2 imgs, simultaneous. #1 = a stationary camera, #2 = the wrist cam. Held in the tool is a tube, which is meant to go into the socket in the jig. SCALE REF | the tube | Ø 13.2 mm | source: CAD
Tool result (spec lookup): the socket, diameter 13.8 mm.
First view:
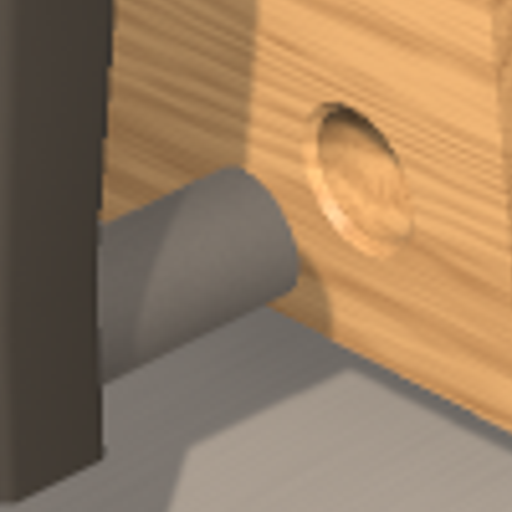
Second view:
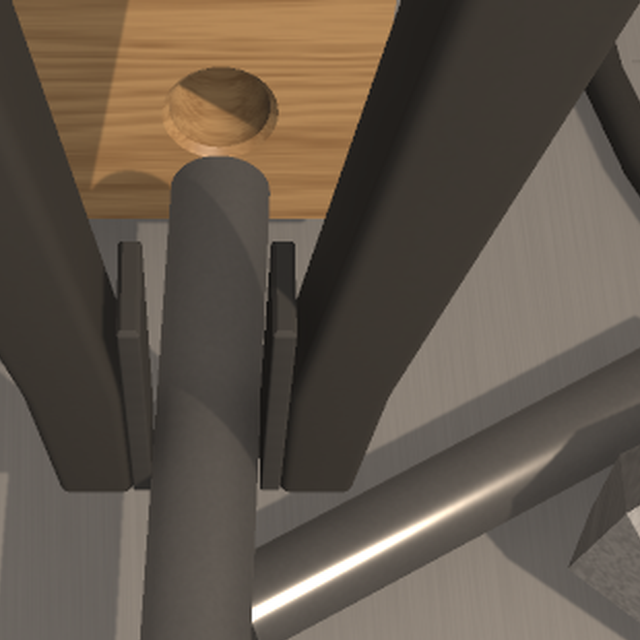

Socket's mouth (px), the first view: (357, 180)
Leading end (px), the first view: (254, 231)
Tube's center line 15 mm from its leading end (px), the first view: (123, 294)
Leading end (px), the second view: (220, 191)
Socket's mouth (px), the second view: (220, 114)
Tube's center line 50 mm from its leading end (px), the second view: (200, 538)
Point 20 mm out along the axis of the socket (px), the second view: (220, 238)
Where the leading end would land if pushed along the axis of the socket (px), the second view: (220, 114)
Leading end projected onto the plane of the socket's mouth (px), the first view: (357, 180)
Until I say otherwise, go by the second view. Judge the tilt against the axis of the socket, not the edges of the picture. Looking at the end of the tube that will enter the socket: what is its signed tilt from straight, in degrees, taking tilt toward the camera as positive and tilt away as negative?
2°
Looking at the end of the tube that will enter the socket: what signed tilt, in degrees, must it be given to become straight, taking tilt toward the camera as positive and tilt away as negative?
-2°
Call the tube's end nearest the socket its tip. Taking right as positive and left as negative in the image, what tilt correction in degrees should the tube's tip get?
-3°
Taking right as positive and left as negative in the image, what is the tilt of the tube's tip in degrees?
3°
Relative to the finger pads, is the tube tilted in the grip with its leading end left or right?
Right
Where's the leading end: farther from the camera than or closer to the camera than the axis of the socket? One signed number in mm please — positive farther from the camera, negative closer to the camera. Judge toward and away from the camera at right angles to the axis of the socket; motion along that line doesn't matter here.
0
